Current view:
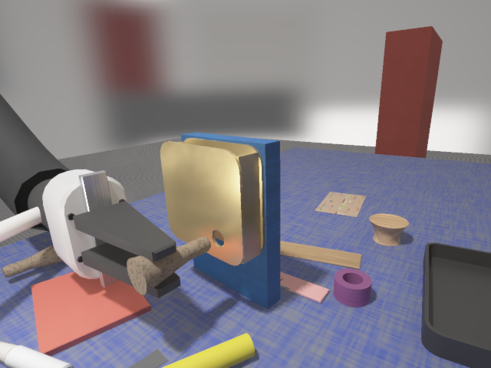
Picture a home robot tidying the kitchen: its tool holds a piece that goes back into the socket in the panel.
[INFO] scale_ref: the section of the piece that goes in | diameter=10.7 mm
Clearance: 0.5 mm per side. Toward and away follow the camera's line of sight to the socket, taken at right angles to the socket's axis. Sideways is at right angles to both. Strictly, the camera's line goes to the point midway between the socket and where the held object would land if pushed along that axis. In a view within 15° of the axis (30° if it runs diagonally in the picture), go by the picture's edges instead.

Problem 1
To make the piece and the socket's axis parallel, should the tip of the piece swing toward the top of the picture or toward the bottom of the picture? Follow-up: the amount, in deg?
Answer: 0.0 deg
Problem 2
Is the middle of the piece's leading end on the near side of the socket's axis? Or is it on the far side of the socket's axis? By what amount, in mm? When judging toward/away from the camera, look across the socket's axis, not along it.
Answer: Far side, 4.4 mm
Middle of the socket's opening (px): x=217, y=238
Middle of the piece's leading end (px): x=206, y=242
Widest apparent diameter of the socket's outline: 17 px
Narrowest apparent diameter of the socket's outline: 10 px
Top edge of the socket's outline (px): x=214, y=230
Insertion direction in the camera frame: [0.67, -0.24, 0.70]
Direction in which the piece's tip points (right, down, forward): [0.67, -0.24, 0.70]
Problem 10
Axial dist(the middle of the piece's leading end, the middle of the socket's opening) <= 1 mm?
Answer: No
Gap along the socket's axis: 6.5 mm
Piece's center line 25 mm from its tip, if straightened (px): x=175, y=257
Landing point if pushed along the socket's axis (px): x=214, y=239
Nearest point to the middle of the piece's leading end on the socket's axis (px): x=210, y=242
